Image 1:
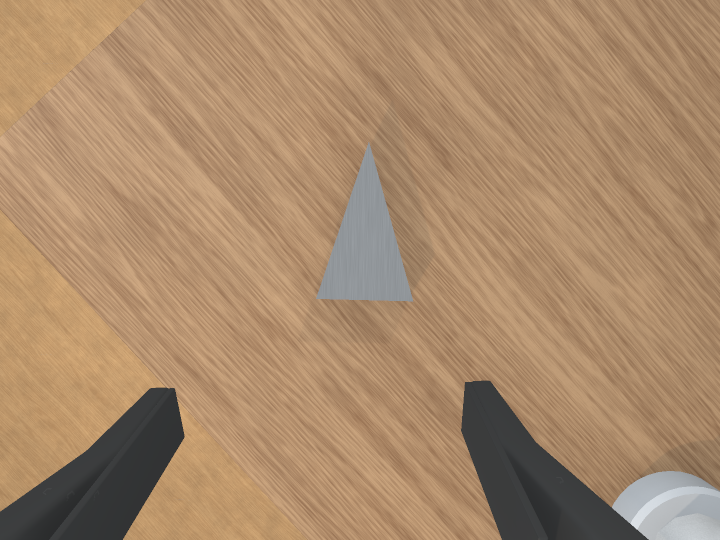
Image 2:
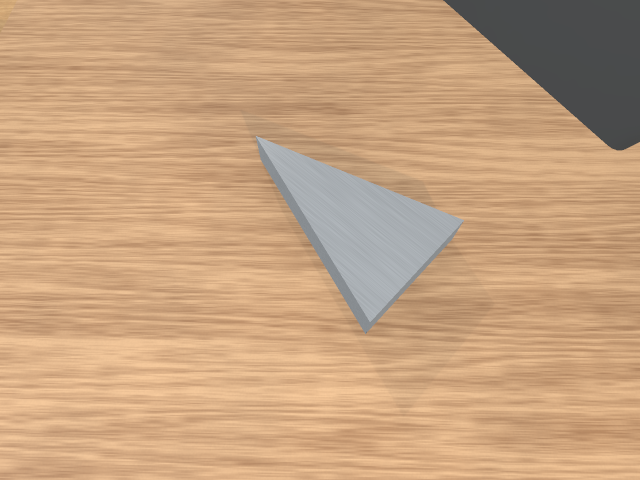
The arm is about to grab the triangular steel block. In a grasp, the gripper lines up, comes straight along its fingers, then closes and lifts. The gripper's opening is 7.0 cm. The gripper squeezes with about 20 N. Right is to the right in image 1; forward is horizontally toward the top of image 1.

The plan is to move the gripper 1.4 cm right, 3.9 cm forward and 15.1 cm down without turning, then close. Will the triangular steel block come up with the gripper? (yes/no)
yes

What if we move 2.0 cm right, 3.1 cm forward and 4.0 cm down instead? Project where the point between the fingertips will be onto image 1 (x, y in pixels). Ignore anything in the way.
(389, 275)

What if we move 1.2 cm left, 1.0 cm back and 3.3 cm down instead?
(297, 397)
